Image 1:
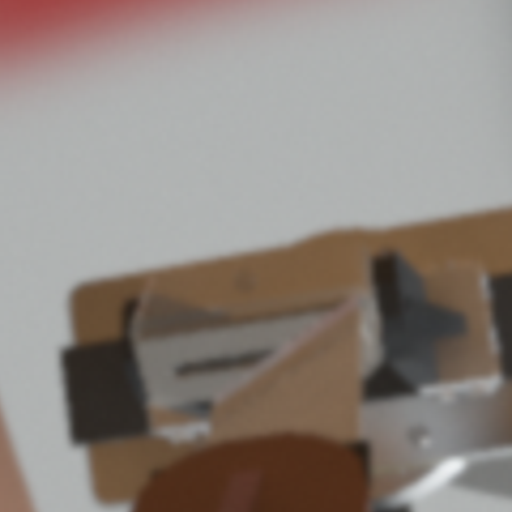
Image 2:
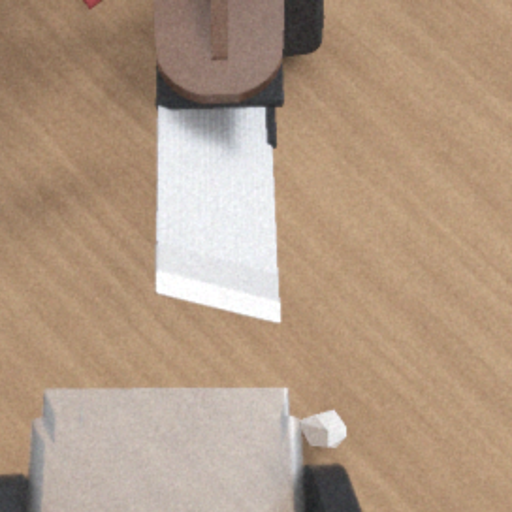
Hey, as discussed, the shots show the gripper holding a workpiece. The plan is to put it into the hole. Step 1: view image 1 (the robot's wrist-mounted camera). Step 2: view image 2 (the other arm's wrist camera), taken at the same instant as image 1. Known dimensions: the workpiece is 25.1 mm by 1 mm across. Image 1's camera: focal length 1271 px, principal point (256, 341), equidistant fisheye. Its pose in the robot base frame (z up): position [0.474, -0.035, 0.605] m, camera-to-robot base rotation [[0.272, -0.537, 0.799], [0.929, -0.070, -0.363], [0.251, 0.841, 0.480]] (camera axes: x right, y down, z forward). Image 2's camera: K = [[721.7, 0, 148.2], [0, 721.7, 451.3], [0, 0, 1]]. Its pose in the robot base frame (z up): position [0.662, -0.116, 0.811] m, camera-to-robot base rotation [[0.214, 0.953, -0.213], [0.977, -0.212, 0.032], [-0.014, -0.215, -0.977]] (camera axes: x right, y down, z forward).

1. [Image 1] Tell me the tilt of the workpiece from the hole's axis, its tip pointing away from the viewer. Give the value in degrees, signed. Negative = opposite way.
0.0

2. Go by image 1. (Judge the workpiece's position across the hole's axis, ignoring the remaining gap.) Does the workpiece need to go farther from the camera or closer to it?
Farther from the camera, by 14.0 mm.

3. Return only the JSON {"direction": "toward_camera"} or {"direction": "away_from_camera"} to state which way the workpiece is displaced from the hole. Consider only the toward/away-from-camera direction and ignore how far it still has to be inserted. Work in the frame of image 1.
{"direction": "toward_camera"}

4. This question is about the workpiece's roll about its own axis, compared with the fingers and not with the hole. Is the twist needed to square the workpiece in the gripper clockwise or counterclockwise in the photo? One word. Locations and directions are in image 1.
clockwise

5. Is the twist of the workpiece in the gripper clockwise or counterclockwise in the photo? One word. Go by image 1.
counterclockwise

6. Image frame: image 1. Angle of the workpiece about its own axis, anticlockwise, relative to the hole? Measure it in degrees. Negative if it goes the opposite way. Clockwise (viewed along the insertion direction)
27.6

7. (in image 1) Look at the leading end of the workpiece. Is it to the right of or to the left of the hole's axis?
Right

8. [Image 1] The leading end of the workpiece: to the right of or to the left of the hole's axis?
Right

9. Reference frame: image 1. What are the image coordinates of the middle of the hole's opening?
(253, 359)

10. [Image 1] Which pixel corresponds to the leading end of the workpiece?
(287, 347)

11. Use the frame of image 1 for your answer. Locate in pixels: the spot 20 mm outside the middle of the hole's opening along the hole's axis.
(242, 421)

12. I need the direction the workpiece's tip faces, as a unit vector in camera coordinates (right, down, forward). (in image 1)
[0.07, -0.44, 0.90]

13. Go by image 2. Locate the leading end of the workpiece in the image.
(219, 308)

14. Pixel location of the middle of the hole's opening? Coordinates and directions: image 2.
(166, 402)

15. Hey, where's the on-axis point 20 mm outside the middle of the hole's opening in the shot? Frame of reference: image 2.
(167, 287)

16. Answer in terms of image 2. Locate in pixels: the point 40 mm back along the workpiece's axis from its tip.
(216, 124)

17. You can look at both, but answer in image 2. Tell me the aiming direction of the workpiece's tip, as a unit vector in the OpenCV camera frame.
[-0.02, 0.96, -0.30]

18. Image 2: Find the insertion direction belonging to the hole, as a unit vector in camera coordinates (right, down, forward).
[-0.02, 0.96, -0.30]

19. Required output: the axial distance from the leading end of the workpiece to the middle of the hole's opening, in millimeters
22.4 mm

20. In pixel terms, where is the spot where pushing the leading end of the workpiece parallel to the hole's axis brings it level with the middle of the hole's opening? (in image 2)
(221, 427)

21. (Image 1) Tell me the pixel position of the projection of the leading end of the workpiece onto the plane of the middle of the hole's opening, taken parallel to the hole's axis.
(294, 282)

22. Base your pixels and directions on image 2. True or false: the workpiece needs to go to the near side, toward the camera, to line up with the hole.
True
